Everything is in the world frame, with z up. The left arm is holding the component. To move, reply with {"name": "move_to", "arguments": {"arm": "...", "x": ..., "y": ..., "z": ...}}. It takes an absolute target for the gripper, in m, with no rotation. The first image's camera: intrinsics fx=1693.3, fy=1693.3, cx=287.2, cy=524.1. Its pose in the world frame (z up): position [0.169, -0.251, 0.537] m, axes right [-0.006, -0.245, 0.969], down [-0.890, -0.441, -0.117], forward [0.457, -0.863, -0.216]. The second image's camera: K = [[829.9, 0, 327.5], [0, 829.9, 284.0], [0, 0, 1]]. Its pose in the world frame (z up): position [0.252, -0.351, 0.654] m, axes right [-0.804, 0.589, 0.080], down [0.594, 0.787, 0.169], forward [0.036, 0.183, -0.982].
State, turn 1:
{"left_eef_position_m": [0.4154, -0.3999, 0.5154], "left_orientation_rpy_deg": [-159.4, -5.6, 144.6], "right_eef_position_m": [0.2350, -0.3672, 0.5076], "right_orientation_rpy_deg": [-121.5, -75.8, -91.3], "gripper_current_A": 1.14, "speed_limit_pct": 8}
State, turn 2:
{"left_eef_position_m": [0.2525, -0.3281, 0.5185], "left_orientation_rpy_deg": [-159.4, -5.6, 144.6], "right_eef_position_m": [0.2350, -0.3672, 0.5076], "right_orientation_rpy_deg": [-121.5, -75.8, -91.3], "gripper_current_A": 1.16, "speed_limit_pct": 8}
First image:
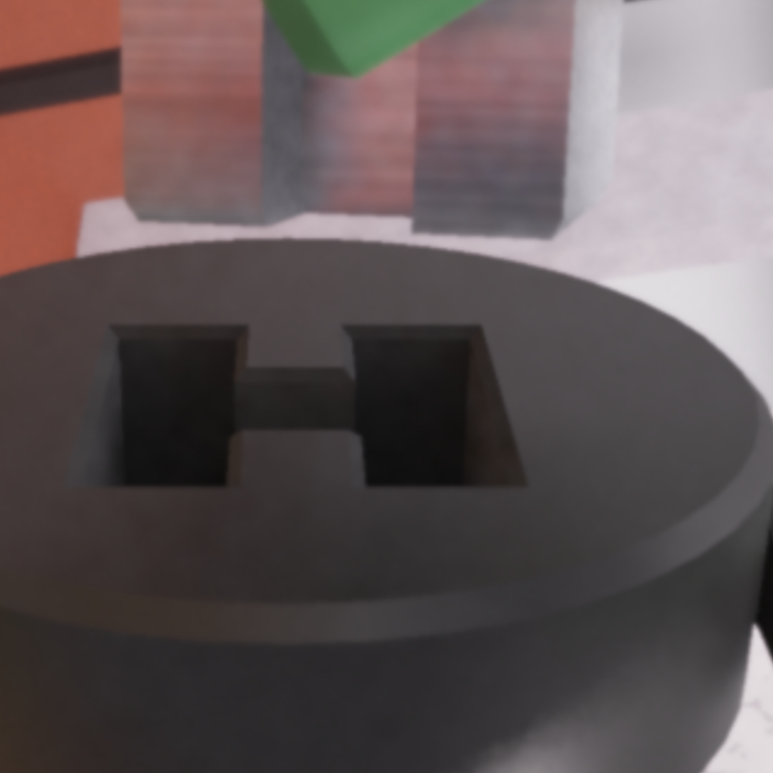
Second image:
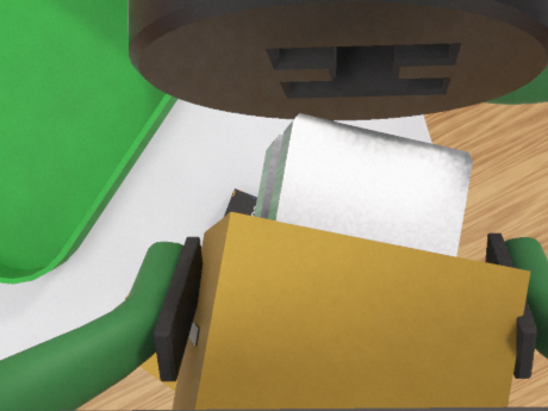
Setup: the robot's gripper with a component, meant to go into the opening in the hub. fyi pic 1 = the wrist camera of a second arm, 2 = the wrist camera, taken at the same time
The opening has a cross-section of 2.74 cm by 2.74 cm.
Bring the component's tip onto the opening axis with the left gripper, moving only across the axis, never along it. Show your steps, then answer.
Now at [0.2525, -0.3281, 0.5185]
Move by [-0.0002, 0.0017, -0.0059]
x: 0.2525 - 0.0002 = 0.2523
y: -0.3281 + 0.0017 = -0.3264
z: 0.5185 - 0.0059 = 0.5126
So: {"name": "move_to", "arguments": {"arm": "left", "x": 0.2523, "y": -0.3264, "z": 0.5126}}
